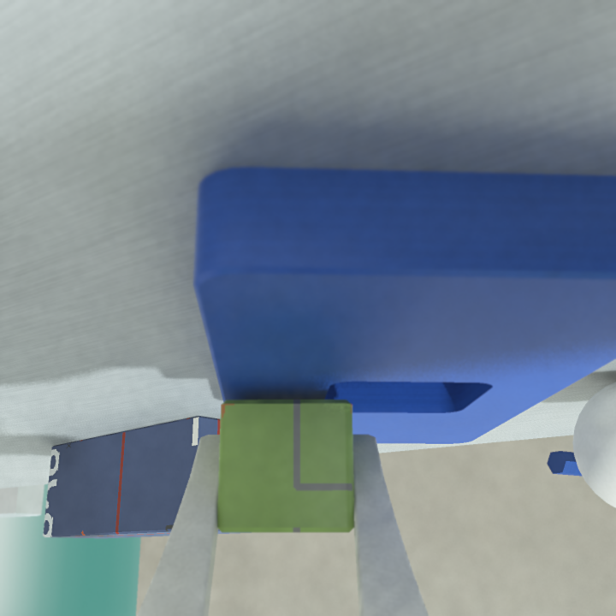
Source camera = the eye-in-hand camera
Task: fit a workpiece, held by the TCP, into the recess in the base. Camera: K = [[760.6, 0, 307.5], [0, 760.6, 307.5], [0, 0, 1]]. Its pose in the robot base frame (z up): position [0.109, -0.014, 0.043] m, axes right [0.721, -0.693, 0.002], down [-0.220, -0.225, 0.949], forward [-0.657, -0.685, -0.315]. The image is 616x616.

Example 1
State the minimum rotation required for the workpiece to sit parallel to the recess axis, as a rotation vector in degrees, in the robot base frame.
[-2, 2, 0]

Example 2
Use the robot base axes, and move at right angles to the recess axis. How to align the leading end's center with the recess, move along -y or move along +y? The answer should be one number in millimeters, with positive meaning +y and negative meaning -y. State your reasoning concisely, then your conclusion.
Move right ≈ 22.5 mm, along [0.75, -0.66, 0.00]
Move to the far side ≈ -0.9 mm, along [-0.66, -0.75, 0.00]
y: 22.5 × -0.66 + -0.9 × -0.75 = -14.2 mm
Answer: -14.2

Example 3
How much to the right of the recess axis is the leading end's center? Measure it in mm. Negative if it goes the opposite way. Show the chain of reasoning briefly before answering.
Leading end at [288, 408], recess at [401, 398]
Gap along the axis ≈ 1.6 mm
Pushed straight in, it lands at [288, 401]
Its miss has a component of 113.2 px left
Scale that way ≈ 5.04 px/mm
Offset = 113.2 / 5.04 = 22.5 mm
Answer: -22.5

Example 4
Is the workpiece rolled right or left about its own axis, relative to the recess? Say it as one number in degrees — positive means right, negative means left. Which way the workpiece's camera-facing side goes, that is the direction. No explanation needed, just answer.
-3

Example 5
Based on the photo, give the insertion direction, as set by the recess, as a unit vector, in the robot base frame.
[0.00, 0.00, -1.00]

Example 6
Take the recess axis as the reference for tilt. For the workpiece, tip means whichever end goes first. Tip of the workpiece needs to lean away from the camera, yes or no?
Yes
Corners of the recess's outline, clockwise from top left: [331, 381], [499, 382], [458, 413], [319, 412]
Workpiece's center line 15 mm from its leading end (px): [287, 486]
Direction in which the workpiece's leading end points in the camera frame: [0.00, -0.96, 0.28]
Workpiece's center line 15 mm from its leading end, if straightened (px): [287, 485]
